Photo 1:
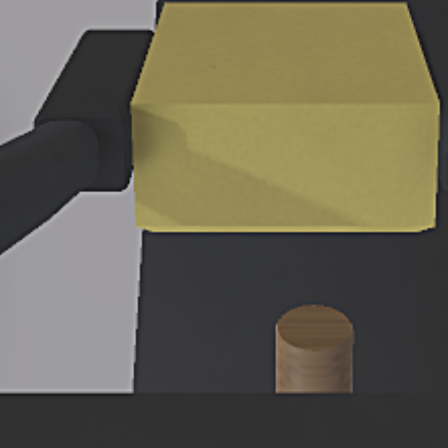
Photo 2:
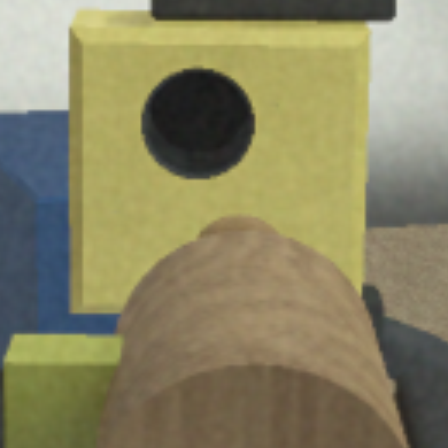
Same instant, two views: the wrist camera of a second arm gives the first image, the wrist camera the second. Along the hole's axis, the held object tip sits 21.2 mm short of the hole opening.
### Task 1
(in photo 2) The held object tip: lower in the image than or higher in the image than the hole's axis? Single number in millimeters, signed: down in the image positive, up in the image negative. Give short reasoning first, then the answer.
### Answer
Tip at (238, 261), hole at (197, 124)
Gap along the axis ≈ 21.2 mm
Pushed straight in, it lands at (235, 210)
Its miss has a component of 86.8 px down in the image
Scale that way ≈ 8.93 px/mm
Offset = 86.8 / 8.93 = 9.7 mm
Answer: 9.7
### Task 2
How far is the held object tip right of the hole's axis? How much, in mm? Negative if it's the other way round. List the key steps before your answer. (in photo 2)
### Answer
Tip at (238, 261), hole at (197, 124)
Gap along the axis ≈ 21.2 mm
Pushed straight in, it lands at (235, 210)
Its miss has a component of 37.9 px right
Scale that way ≈ 9.14 px/mm
Offset = 37.9 / 9.14 = 4.1 mm
Answer: 4.1
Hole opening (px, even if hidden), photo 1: (237, 159)
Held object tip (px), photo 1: (314, 327)
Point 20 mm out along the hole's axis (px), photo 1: (239, 298)
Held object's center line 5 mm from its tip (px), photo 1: (314, 361)
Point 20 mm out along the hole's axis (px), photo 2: (196, 163)
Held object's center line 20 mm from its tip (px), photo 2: (242, 321)
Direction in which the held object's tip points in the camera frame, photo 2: [-0.01, -0.23, 0.97]
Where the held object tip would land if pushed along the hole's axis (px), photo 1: (315, 175)
